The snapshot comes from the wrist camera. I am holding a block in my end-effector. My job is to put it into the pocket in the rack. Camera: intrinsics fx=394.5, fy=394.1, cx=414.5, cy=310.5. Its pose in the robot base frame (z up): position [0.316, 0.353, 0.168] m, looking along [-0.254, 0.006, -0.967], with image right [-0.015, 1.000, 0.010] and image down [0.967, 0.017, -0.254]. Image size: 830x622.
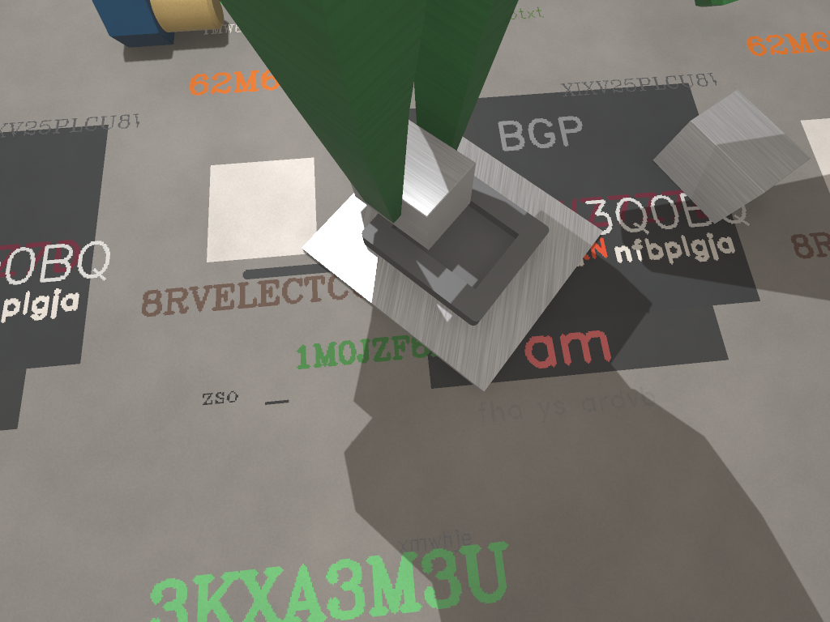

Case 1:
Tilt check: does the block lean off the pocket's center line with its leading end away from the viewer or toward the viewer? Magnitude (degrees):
Toward, 1°
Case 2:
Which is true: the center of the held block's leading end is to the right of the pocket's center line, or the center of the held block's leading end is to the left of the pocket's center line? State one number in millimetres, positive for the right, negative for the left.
-20.2
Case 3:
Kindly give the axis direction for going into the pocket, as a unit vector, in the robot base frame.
[0.00, 0.00, -1.00]
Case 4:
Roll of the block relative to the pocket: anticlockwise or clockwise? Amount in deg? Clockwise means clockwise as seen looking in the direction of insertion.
Clockwise, 1°
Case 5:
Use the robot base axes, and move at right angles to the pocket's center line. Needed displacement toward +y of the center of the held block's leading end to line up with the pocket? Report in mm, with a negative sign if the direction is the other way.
18.9
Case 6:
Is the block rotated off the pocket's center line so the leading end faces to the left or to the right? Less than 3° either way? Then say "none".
Right
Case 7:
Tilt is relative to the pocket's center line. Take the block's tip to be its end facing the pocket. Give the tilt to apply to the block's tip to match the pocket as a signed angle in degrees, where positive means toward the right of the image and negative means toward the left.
-4°
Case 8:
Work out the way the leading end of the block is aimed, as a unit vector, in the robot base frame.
[0.03, 0.07, -1.00]
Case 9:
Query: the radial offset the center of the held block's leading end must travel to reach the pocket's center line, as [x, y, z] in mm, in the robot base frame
[13.4, 18.9, 0.0]
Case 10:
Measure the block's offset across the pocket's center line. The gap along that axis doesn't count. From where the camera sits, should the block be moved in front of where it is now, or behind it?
in front
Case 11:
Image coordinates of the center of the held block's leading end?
[412, 200]
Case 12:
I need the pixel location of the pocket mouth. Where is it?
[455, 230]
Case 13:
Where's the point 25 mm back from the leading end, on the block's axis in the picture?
[408, 163]
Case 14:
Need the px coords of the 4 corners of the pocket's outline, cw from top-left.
[436, 176], [519, 234], [475, 289], [391, 226]
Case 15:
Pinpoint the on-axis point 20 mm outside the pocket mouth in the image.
[460, 207]
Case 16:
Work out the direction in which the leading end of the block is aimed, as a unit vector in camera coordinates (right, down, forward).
[0.06, 0.28, 0.96]
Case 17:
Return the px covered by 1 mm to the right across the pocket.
2.3
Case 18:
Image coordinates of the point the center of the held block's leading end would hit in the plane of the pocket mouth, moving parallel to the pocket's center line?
[412, 202]
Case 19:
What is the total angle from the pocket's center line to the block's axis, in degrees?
4°
